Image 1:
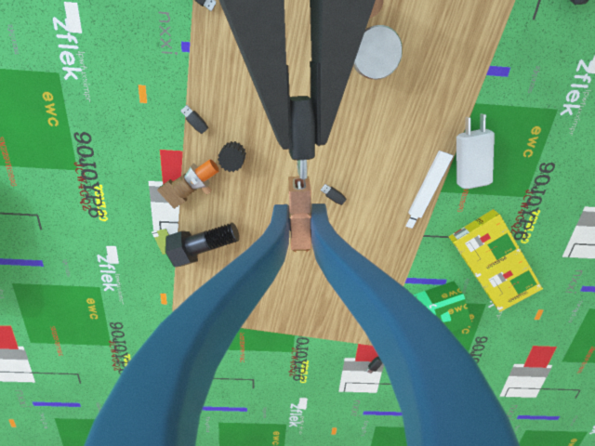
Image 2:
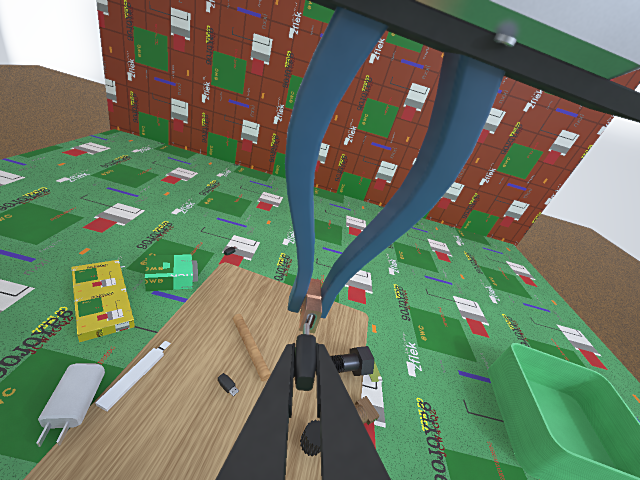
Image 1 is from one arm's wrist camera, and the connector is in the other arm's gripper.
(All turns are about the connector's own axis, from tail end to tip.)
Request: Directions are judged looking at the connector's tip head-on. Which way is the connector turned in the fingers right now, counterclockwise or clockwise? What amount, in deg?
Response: counterclockwise, 6°
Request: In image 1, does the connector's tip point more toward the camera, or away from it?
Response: away
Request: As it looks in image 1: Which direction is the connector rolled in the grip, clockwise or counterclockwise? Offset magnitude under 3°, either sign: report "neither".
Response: clockwise
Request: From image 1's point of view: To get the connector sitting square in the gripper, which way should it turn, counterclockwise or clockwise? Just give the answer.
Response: counterclockwise
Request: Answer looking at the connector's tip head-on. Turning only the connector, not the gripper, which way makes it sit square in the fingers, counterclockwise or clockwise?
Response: clockwise
